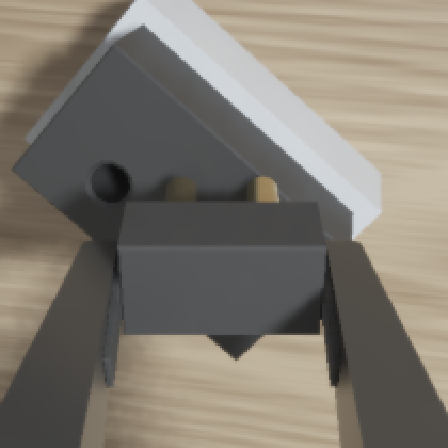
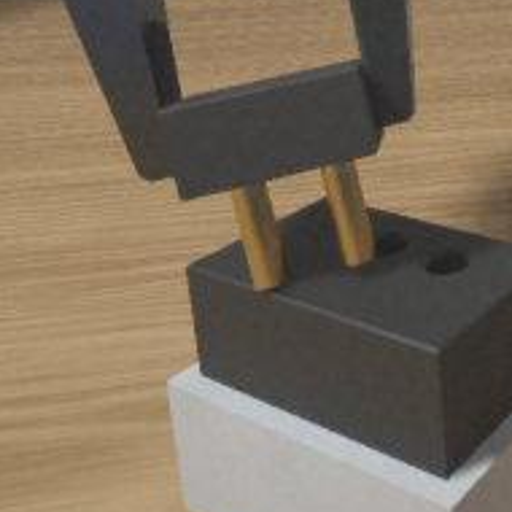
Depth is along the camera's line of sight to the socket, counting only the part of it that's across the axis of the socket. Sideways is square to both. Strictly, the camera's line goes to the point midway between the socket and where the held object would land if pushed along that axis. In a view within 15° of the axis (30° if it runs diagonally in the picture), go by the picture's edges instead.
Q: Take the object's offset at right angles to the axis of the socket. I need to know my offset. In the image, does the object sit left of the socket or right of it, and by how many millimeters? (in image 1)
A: Right of it, 9 mm
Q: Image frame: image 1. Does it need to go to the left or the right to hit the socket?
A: left
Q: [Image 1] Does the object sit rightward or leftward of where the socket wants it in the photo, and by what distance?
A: Rightward, 9 mm
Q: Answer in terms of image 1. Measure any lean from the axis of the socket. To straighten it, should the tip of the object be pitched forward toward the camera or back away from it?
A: The tip should be pitched back away from the camera.
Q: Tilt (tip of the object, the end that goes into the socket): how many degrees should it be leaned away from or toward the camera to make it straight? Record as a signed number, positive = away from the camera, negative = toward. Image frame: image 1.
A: 3°
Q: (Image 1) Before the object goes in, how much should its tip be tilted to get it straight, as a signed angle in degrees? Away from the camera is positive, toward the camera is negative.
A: +3°
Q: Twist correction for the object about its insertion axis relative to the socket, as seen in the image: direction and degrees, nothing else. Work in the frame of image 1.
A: clockwise 40°
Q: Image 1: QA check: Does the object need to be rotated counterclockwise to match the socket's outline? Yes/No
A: No
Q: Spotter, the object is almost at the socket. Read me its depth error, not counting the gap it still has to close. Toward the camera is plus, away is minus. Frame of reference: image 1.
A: +11 mm
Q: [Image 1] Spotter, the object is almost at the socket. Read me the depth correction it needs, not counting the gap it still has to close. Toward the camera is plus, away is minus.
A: -11 mm
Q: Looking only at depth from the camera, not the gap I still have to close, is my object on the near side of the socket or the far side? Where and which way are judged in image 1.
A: It's on the near side.
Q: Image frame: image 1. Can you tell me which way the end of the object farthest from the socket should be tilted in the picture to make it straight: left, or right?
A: Left
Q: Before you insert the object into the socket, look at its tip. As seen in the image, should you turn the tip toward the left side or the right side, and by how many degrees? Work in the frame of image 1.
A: The right side, 12 degrees
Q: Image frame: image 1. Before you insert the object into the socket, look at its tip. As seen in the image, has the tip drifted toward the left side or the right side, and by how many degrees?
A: The left side, 12 degrees
